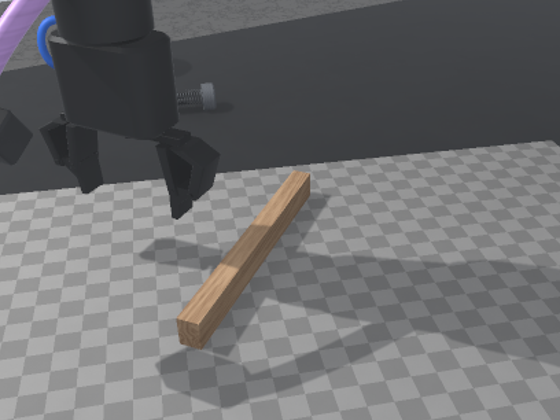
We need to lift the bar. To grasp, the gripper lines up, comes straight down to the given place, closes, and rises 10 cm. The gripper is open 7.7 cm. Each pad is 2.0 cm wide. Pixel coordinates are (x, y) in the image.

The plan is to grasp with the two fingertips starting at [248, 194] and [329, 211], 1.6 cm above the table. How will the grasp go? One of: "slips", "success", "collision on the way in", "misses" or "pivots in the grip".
success
